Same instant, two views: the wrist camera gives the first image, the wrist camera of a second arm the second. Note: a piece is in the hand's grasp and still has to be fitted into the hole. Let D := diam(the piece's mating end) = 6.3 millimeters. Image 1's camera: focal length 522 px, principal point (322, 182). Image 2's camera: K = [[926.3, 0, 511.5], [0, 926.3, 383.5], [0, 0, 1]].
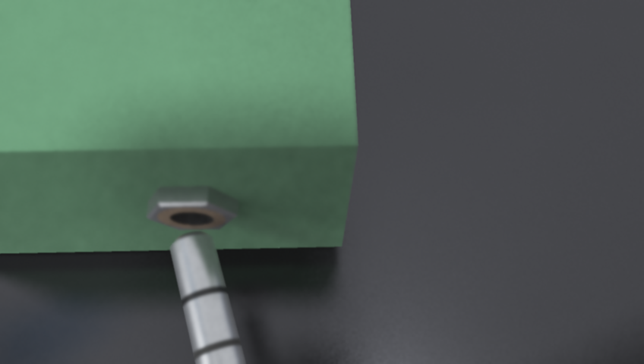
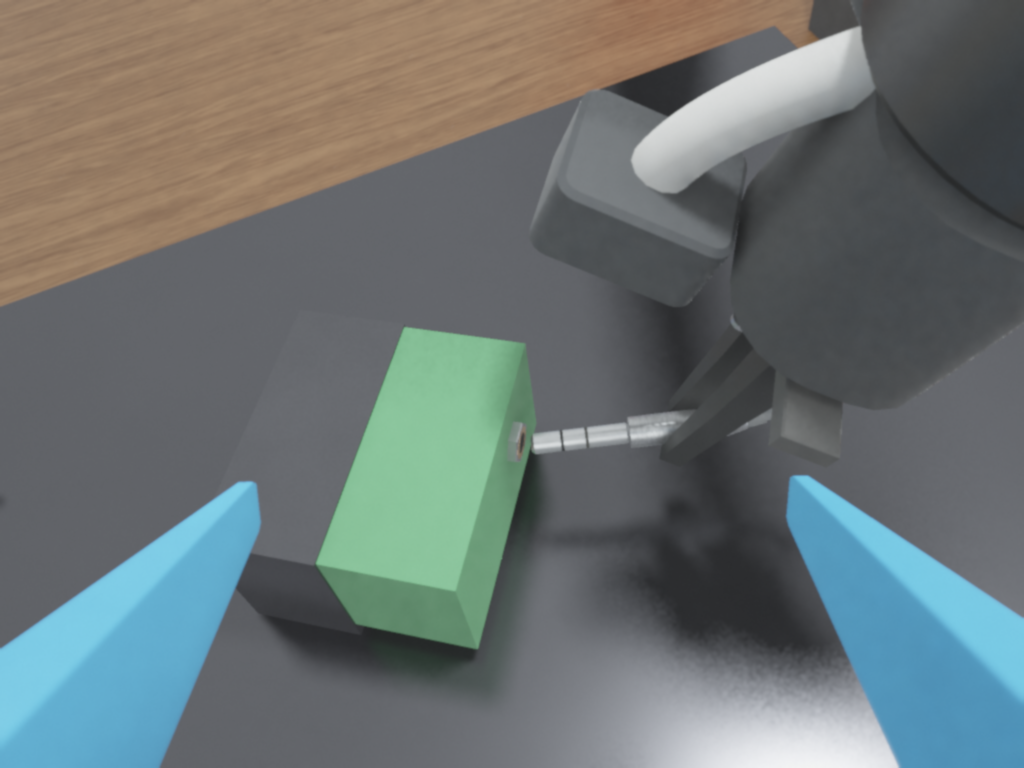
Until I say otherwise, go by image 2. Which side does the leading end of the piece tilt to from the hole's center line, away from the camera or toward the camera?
Toward
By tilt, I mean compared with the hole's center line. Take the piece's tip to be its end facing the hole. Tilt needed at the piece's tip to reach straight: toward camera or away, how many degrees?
Away, 7°
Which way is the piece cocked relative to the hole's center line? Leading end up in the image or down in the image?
Down
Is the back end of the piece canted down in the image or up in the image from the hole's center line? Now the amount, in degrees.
16° up
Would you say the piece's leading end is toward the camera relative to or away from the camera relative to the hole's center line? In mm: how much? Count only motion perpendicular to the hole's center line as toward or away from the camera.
0.0 mm
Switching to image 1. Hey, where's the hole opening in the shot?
(191, 218)
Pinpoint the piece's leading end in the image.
(190, 237)
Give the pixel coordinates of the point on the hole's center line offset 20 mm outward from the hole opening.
(181, 356)
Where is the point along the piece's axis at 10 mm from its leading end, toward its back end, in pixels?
(205, 301)
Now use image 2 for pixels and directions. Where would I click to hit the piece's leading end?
(531, 444)
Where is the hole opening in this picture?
(521, 442)
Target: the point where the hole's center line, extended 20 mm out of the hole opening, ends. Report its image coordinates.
(586, 452)
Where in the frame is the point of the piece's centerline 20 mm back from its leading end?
(596, 436)
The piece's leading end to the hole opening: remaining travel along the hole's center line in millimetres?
3.0 mm
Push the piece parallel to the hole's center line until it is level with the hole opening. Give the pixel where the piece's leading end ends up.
(521, 442)
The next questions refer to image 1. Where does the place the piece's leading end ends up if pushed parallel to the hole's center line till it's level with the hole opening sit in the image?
(191, 218)
